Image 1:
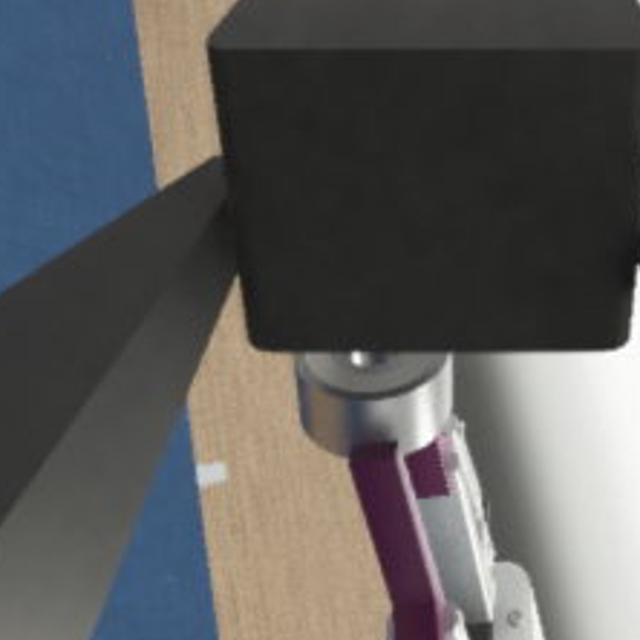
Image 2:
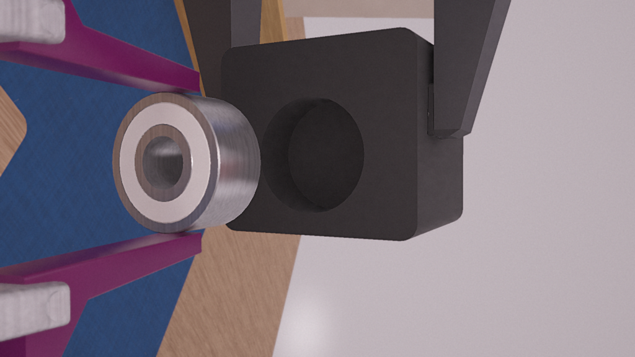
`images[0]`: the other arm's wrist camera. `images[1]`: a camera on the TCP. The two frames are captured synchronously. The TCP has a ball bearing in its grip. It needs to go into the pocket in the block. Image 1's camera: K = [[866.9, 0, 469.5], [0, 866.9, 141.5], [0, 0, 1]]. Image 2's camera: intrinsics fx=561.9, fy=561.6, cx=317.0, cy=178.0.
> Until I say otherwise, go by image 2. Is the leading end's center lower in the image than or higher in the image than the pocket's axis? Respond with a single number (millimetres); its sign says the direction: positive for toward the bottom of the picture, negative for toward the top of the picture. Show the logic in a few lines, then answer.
Leading end at [206, 162], pocket at [310, 155]
Gap along the axis ≈ 28.2 mm
Pushed straight in, it lands at [265, 162]
Its miss has a component of 7.4 px toward the bottom of the picture
Scale that way ≈ 3.32 px/mm
Offset = 7.4 / 3.32 = 2.2 mm
Answer: 2.2
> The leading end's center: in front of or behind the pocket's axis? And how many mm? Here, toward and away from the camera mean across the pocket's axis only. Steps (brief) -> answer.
Image 2: leading end at [206, 162], pocket at [310, 155]
Image 1: leading end at [372, 345], pocket at [443, 240]
Let g be the gap along the axis, d the offset away from image 2's camera, and s the offset downward in image 2
s ≈ 2.2 mm
In image 2 it looks 27.1 mm out along the axis: 0.47 g + 0.88 d - 0.01 s = 27.1
In image 1 it looks 22.4 mm out along the axis: 0.84 g - 0.01 d - 0.54 s = 22.4
Solving: g = 28.3 mm, d = 15.7 mm
Answer: behind, 15.7 mm
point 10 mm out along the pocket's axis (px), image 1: [443, 281]
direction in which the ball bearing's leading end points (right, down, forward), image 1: [0.01, -0.90, -0.44]
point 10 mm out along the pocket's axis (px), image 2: [293, 154]
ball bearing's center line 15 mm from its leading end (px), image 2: [166, 162]
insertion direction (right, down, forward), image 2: [0.46, -0.03, 0.89]
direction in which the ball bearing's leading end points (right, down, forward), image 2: [0.47, -0.03, 0.88]
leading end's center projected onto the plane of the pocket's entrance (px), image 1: [365, 234]
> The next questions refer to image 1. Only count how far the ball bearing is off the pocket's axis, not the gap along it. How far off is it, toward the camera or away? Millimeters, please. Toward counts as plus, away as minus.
-3.4 mm
